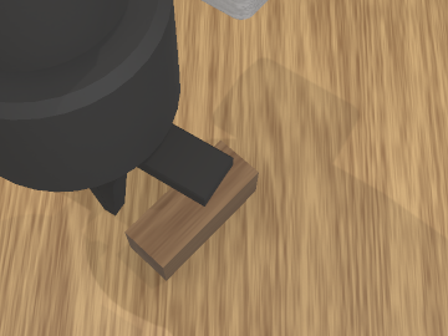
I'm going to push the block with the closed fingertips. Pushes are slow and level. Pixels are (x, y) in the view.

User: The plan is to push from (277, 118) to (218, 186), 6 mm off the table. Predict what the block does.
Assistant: It slides along with almost no turn.
